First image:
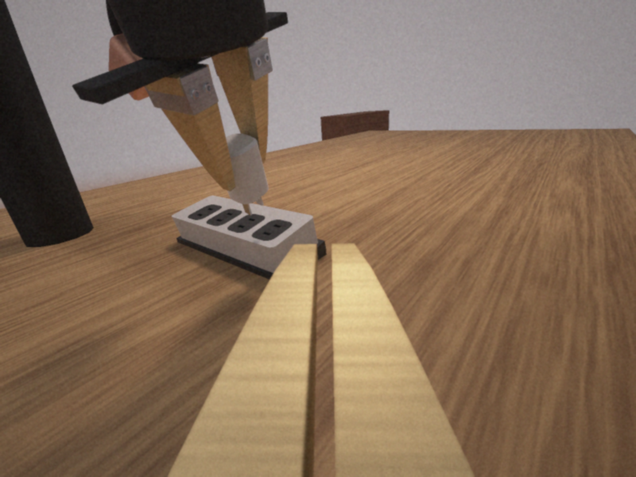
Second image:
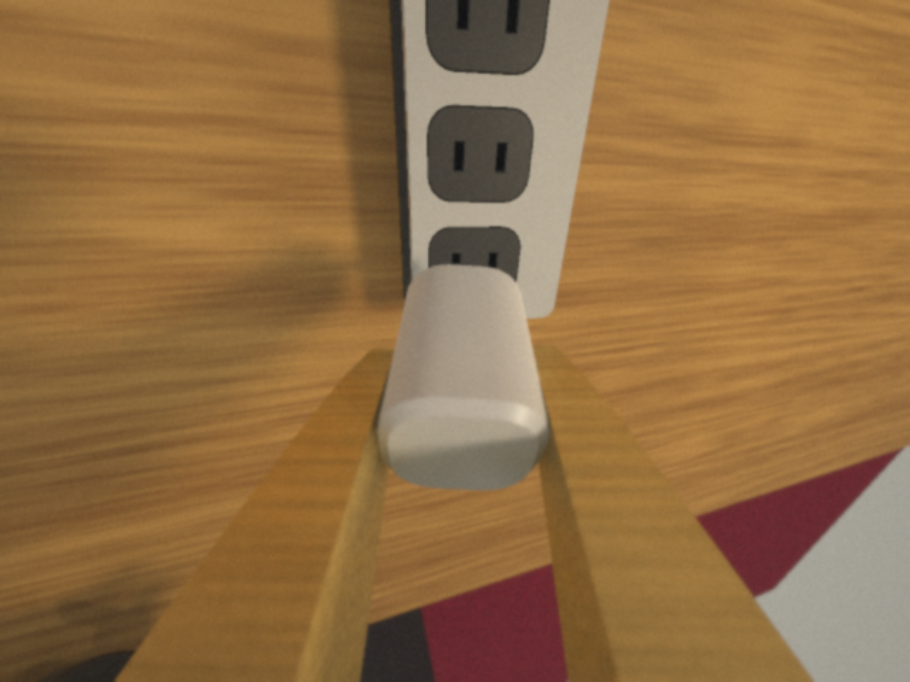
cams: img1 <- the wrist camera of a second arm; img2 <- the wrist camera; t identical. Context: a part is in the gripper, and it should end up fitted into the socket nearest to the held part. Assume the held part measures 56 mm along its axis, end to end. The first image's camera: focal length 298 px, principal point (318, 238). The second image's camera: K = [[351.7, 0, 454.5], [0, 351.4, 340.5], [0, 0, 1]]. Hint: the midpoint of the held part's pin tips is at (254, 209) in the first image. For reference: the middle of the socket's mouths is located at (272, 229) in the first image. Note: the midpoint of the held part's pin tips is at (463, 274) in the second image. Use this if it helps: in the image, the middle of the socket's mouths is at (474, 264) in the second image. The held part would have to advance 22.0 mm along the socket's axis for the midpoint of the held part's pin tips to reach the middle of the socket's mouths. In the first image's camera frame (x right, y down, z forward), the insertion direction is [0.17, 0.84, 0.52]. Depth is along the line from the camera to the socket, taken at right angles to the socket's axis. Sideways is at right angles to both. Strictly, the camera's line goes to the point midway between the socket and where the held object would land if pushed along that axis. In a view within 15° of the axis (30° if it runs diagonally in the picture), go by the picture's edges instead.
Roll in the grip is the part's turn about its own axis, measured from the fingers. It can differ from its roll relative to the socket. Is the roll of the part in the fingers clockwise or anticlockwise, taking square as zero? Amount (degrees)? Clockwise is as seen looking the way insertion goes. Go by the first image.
clockwise, 6 degrees
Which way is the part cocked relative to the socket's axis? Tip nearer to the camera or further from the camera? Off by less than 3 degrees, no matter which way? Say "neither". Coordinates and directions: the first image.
further
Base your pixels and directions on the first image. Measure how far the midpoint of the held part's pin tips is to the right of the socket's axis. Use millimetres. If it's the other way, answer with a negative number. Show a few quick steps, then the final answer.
Tip at (254, 209), socket at (272, 229)
Gap along the axis ≈ 22.0 mm
Pushed straight in, it lands at (262, 233)
Its miss has a component of 10.5 px to the left
Scale that way ≈ 1.24 px/mm
Offset = 10.5 / 1.24 = 8.5 mm
So: -8.5
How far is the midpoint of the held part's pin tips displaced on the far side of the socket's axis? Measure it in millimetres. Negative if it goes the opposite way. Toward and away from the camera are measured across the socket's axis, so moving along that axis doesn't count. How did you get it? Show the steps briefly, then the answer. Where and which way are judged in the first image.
The first image: tip at (254, 209), socket at (272, 229)
The second image: tip at (463, 274), socket at (474, 264)
Let g be the gap along the axis, d the offset away from the first image's camera, and s the offset to the right in the first image
s ≈ -8.5 mm
In the first image it looks 18.9 mm out along the axis: 0.89 g + 0.46 d + 0.01 s = 18.9
In the second image it looks -4.1 mm across the axis (right is positive): 0.94 d + 0.34 s = -4.1
Solving: g = 22.0 mm, d = -1.3 mm
So: -1.3
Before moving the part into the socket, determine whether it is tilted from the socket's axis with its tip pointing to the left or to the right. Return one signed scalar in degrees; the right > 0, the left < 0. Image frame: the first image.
0
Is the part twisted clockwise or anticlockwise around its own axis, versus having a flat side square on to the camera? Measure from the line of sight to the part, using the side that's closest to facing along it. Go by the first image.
anticlockwise
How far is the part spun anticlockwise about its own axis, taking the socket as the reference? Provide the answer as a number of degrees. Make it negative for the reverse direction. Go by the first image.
-1
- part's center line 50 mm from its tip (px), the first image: (236, 150)
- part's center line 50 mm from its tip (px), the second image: (461, 427)
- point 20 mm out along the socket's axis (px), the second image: (487, 285)
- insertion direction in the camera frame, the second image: [-0.14, -0.49, 0.86]
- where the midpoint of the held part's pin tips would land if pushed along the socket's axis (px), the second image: (452, 253)
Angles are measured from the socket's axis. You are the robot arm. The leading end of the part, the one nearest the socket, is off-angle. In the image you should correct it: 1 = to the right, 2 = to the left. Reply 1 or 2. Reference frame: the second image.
2
